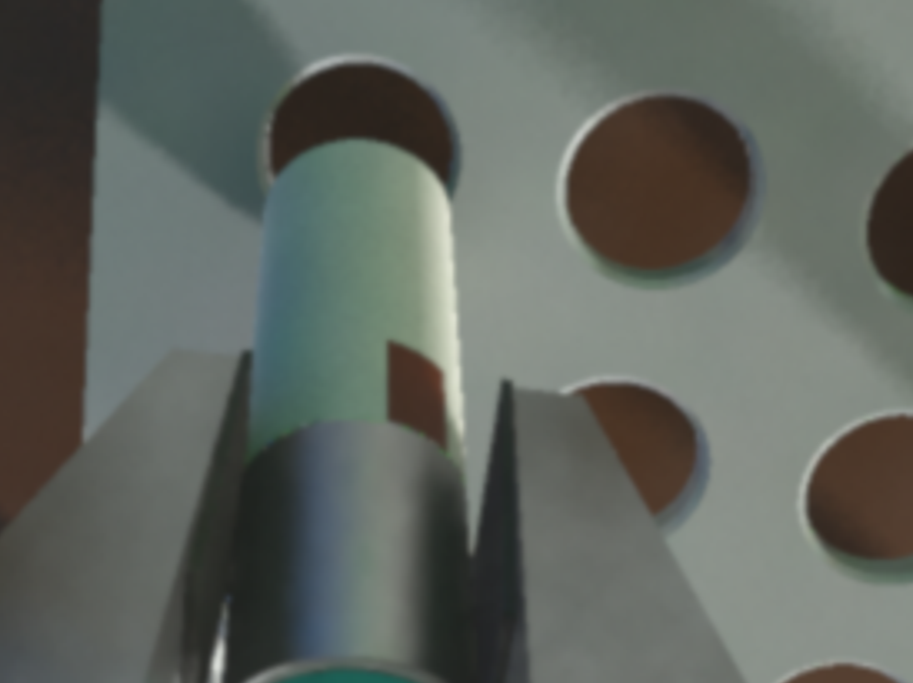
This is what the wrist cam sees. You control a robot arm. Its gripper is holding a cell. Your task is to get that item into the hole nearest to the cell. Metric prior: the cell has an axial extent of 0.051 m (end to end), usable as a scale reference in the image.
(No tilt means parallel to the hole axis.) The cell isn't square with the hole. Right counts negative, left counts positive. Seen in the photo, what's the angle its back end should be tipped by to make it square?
2°

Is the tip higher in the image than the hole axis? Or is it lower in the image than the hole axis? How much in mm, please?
lower, 3.8 mm

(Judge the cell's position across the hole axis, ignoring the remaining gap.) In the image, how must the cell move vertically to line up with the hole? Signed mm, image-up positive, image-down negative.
+3.8 mm

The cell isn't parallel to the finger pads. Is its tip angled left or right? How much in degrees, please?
left, 4°

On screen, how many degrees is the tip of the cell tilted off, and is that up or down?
18°, up

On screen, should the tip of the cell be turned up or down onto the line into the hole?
down

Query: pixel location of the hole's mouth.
[358, 157]

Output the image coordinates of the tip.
[356, 217]

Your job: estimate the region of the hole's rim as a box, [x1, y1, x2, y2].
[263, 62, 453, 248]

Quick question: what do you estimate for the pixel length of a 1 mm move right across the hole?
12.7

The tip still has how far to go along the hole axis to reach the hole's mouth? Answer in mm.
Can't tell exactly from nearly end-on: probably 0 to 7 mm. A look from the side would help.

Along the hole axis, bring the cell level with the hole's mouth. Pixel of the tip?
[358, 205]

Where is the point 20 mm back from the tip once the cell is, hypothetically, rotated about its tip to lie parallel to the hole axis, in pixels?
[340, 300]
